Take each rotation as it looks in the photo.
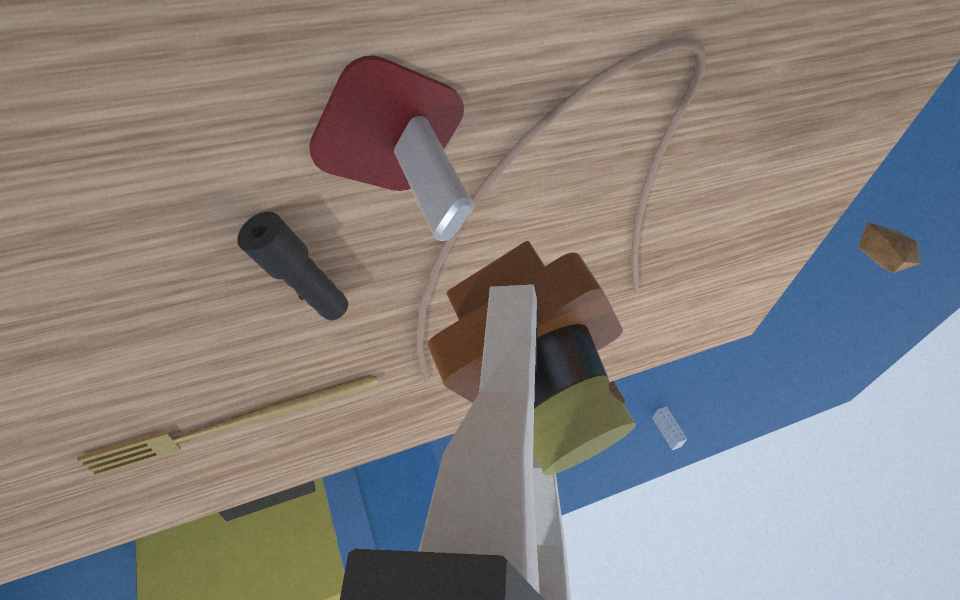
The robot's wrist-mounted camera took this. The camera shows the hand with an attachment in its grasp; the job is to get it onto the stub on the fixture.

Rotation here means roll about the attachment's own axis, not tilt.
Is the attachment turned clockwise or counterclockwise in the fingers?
Counterclockwise
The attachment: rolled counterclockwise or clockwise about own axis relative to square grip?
Counterclockwise
